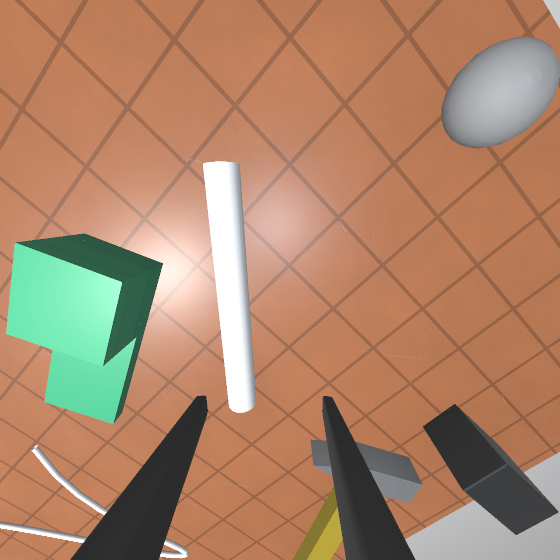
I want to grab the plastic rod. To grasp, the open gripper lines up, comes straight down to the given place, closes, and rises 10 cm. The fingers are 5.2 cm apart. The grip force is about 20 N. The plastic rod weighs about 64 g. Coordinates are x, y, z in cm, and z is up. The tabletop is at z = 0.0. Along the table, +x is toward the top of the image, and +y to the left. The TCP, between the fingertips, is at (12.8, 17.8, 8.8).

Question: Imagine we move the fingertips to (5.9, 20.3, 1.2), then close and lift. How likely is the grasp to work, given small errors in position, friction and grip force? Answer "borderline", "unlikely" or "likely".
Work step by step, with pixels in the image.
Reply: Open fingertips: (211, 402) and (274, 402)
Their height above the table: 1.2 cm
Way in: clear.
The fingers overlap it by 1.0 cm from their tips.
Width at the pads: 2.2 cm
Once gripped, the pads press on it about 5° from head-on.
Weight: about 64 g
Center of mass: (233, 299), 8.9 cm horizontally from the middle of where it's gripped
The pads can hold that.
Answer: likely

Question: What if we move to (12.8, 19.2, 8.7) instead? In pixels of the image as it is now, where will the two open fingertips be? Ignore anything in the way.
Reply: (177, 402) and (291, 403)

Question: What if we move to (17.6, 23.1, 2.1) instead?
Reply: (152, 265) and (230, 264)

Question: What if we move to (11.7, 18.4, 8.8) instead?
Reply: (195, 422) and (307, 423)

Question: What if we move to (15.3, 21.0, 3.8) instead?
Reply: (176, 309) and (260, 308)
